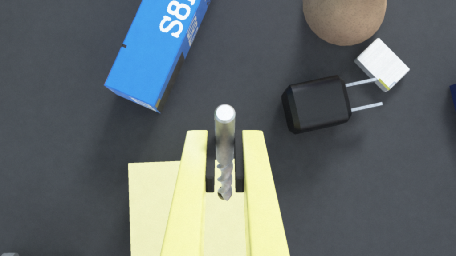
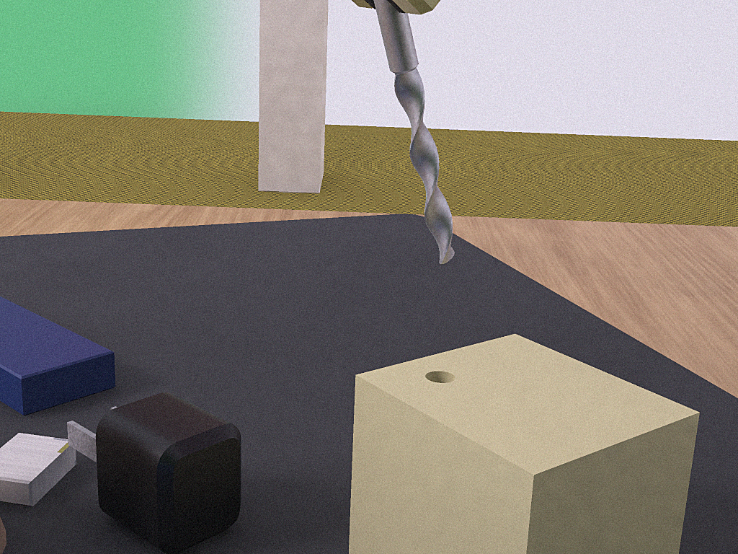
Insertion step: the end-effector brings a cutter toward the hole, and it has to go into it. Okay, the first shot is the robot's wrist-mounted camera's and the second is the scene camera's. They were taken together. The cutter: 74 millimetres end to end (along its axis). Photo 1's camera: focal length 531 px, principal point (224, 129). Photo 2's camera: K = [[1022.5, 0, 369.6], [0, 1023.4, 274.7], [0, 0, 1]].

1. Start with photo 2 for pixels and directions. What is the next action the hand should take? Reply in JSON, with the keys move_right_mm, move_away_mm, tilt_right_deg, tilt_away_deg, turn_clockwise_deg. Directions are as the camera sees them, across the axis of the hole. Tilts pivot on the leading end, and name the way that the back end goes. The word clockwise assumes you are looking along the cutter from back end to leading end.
{"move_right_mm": 0.2, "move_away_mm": 0.6, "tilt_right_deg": 14, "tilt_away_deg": 13, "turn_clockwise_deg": 0}
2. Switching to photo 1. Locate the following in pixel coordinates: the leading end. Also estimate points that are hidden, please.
(224, 194)
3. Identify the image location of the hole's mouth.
(224, 192)
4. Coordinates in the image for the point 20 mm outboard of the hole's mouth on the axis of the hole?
(225, 195)
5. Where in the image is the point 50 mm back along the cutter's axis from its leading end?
(224, 147)
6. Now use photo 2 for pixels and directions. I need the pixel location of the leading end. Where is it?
(447, 257)
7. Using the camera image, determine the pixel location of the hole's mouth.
(440, 376)
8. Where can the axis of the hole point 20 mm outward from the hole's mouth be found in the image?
(446, 288)
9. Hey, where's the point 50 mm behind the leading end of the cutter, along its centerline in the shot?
(394, 22)
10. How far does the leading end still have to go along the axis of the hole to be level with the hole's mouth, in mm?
27 mm
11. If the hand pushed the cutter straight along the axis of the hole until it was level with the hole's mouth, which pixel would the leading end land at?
(439, 378)
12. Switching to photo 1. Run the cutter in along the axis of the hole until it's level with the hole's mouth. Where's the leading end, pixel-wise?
(224, 191)
